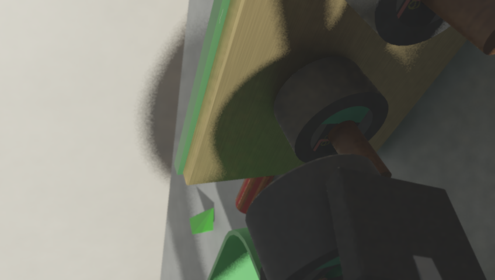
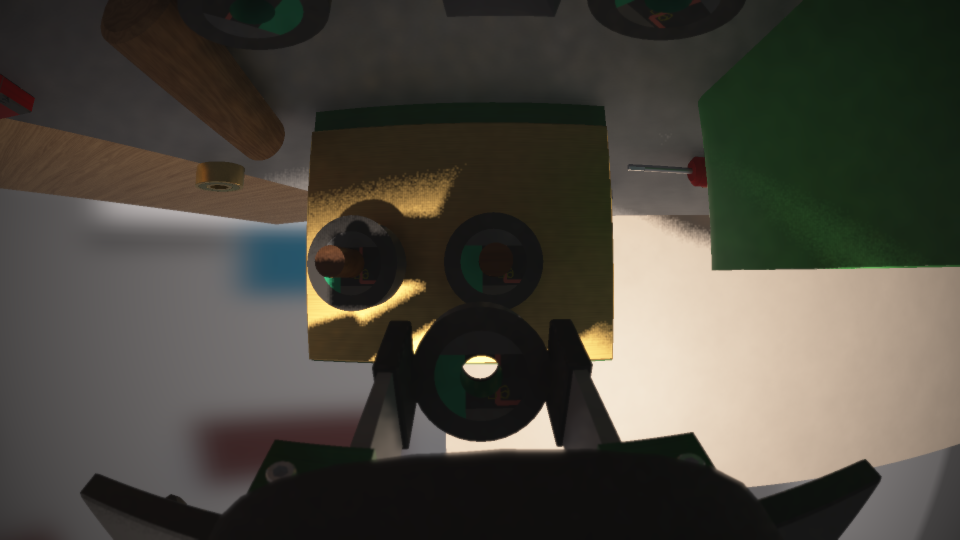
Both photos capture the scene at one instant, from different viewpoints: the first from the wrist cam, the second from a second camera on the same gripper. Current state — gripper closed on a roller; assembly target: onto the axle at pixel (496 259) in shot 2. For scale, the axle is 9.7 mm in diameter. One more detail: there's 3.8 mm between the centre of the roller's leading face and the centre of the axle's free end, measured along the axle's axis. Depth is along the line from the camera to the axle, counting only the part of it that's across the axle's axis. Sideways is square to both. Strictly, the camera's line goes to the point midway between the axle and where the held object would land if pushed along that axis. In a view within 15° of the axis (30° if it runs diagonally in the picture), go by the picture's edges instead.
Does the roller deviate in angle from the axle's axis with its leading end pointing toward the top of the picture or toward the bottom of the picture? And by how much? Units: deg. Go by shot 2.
0 degrees
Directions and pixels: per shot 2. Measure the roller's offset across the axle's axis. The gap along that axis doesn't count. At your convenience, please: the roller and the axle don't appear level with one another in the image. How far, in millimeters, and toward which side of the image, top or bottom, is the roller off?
Toward the bottom, 28.1 mm
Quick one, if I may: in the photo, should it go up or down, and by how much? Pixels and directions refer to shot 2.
Up, 28.1 mm
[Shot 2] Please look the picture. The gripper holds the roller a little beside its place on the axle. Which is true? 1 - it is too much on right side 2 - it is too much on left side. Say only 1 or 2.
2
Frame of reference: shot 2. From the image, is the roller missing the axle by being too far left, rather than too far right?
Yes
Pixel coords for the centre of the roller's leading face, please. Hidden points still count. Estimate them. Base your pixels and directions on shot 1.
[309, 195]
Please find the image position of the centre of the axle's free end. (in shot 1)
[376, 182]
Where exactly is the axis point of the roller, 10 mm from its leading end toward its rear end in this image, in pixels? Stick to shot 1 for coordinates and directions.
[328, 232]
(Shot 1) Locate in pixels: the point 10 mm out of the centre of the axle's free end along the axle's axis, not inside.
[396, 211]
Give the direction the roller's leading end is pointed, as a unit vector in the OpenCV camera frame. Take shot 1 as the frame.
[-0.33, -0.75, 0.58]
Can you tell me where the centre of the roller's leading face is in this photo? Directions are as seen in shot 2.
[480, 360]
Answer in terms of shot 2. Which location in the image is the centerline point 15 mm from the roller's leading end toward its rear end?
[481, 373]
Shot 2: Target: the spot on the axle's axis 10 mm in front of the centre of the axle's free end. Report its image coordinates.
[497, 258]
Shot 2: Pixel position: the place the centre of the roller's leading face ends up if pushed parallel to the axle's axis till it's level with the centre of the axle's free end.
[480, 358]
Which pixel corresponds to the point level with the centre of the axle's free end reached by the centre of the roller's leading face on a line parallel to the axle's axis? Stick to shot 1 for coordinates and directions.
[302, 182]
